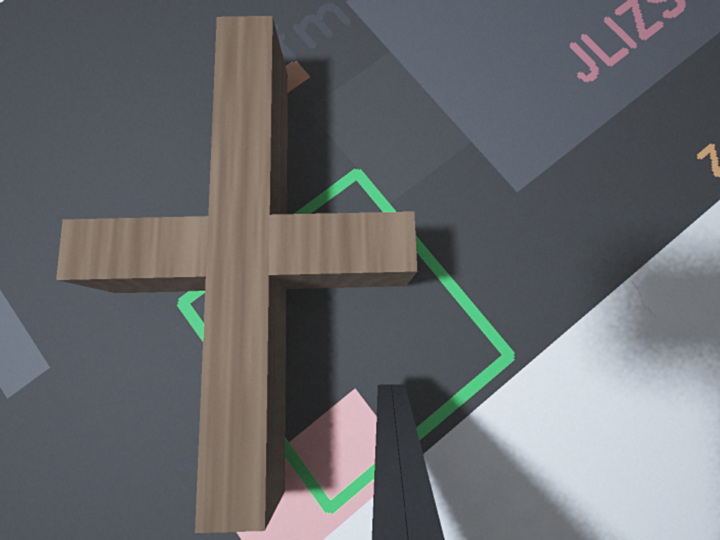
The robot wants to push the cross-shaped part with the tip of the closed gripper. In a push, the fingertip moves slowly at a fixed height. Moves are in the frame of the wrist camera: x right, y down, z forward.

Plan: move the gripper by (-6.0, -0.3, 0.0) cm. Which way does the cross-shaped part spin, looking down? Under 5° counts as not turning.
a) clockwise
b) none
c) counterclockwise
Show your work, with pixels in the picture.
The push goes from (390, 392) to (203, 382).
In the picture, it goes mostly left.
The center of mass is at (251, 256).
The push's line passes below the center of mass.
Pushing left, below the center of mass, turns it clockwise.
Answer: a

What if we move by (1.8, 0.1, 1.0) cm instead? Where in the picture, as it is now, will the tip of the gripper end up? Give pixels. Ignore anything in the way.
(440, 386)
